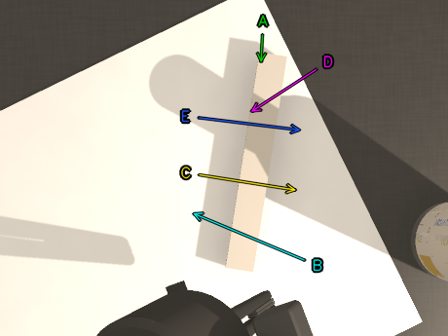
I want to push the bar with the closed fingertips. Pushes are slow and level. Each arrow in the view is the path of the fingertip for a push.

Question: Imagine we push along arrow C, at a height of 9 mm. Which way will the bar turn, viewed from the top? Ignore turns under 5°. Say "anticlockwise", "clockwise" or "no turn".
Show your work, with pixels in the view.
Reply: The push goes from [199, 174] to [294, 189].
In the view, it goes mostly right.
The center of mass is at [255, 162].
The push's line passes below the center of mass.
Pushing right, below the center of mass, turns it counterclockwise.
Answer: anticlockwise
